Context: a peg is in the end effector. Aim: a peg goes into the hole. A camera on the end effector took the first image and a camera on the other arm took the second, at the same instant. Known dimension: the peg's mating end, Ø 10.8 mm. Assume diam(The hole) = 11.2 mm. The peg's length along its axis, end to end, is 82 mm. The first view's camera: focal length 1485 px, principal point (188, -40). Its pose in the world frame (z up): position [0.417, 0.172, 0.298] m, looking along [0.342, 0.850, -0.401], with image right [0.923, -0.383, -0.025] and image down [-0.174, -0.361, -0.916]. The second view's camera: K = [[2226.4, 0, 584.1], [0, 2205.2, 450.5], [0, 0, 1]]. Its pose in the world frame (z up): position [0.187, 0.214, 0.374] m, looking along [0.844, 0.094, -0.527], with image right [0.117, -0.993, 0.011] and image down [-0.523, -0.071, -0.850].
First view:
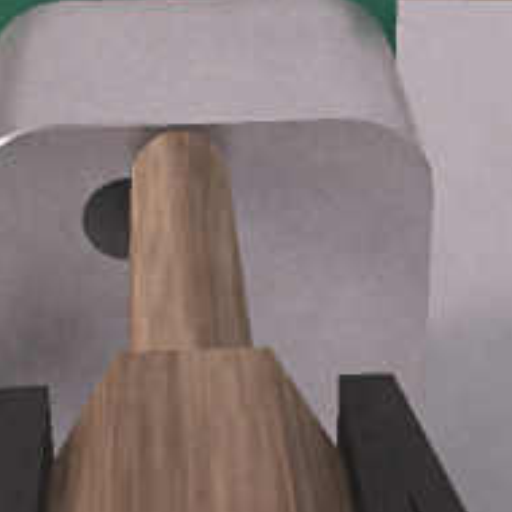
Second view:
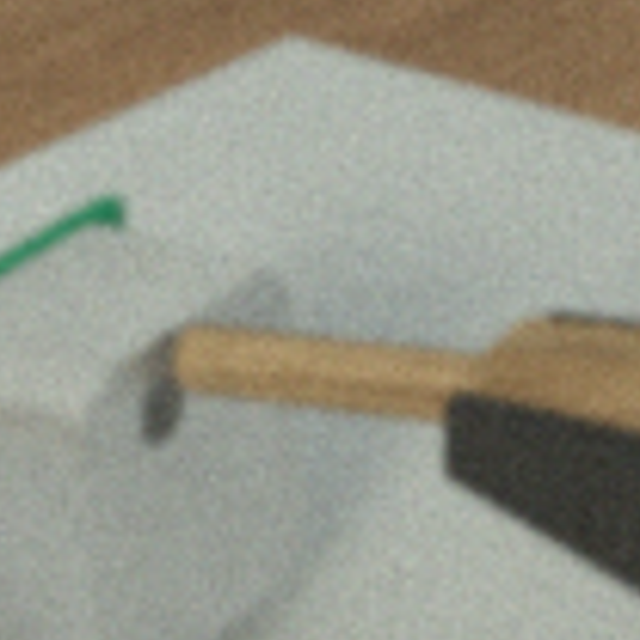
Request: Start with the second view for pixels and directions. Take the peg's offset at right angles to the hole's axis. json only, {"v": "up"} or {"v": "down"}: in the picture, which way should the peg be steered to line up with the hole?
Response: {"v": "down"}
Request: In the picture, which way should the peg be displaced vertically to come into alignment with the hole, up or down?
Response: Down
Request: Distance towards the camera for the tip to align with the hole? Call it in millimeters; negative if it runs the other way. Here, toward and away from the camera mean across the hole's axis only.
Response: 0
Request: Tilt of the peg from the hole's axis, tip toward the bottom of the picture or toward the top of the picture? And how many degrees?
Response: Down, 7°
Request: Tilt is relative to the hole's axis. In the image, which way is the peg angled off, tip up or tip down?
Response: Tip down
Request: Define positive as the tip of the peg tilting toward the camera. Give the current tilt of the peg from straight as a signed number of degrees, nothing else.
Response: -5
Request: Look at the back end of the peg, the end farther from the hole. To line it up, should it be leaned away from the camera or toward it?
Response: Away
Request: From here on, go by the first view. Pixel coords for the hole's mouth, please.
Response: (131, 219)
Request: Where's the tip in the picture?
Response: (180, 177)
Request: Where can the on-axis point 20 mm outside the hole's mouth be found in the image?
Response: (129, 330)
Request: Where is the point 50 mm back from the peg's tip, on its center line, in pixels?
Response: (194, 428)
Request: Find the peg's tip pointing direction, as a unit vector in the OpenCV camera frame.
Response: [-0.03, -0.25, 0.97]
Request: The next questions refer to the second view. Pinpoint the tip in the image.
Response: (197, 358)
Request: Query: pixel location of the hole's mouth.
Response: (163, 411)
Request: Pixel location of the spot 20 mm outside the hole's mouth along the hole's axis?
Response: (274, 444)
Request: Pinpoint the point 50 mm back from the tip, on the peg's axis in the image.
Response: (484, 391)
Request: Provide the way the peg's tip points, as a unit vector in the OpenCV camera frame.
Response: [-0.88, -0.11, 0.47]
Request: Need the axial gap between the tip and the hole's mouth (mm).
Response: 3 mm
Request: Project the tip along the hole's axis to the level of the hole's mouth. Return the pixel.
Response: (182, 354)
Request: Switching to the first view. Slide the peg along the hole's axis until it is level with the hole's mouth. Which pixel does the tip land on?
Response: (179, 164)
